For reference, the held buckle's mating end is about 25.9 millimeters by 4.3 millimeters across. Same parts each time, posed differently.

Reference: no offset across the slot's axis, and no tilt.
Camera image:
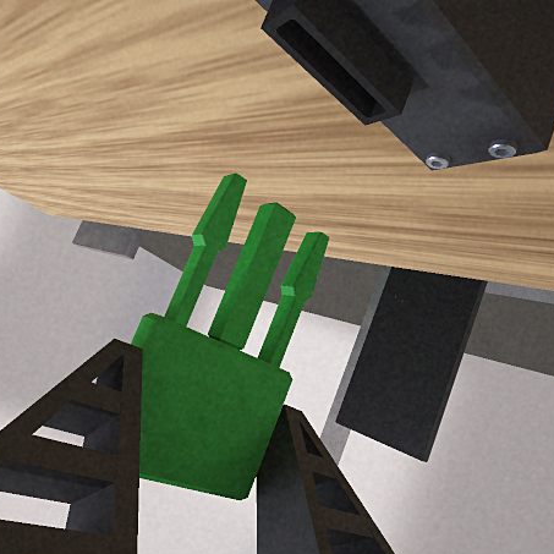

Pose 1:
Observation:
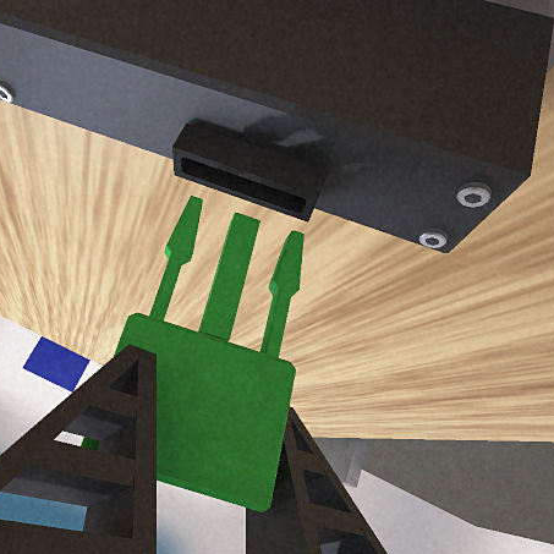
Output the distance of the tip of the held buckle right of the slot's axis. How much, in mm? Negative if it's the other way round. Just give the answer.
3.7

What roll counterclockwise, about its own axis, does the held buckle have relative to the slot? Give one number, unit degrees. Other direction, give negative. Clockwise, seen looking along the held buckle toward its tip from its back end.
-10

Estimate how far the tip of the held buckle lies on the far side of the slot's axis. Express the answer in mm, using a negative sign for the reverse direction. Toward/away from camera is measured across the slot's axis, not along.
0.4

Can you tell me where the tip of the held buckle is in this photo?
[245, 220]

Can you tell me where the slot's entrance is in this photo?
[241, 185]

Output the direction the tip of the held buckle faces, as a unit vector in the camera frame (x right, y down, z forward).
[0.27, -0.88, 0.39]

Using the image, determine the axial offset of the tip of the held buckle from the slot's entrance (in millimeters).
6.8 mm
